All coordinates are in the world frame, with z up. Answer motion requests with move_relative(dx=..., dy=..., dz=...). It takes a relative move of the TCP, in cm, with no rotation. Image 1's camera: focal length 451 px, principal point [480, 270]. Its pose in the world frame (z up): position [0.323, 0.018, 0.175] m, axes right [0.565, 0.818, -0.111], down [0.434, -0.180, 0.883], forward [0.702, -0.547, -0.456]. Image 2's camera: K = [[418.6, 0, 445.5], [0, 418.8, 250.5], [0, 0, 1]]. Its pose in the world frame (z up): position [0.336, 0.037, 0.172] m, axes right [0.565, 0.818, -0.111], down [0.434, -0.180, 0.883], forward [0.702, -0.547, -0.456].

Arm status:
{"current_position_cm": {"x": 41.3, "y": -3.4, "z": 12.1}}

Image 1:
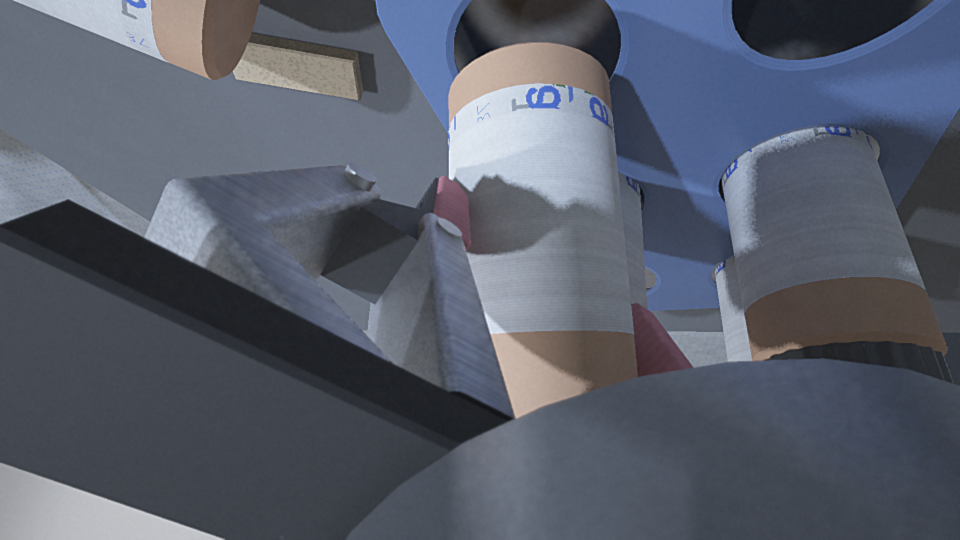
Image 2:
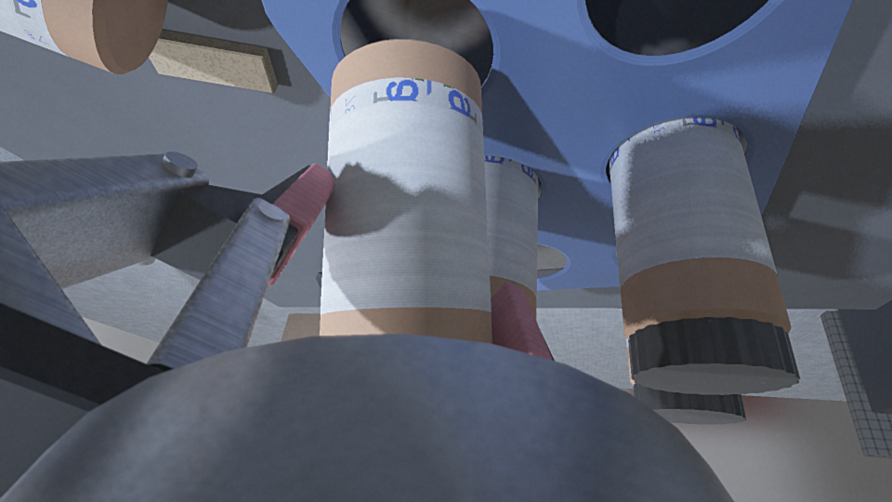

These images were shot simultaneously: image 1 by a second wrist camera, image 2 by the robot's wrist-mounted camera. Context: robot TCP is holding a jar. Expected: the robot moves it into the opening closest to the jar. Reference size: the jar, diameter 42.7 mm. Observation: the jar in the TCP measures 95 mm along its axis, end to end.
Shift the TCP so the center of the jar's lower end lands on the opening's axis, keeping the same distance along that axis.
move_relative(dx=-0.1, dy=0.2, dz=0.0)
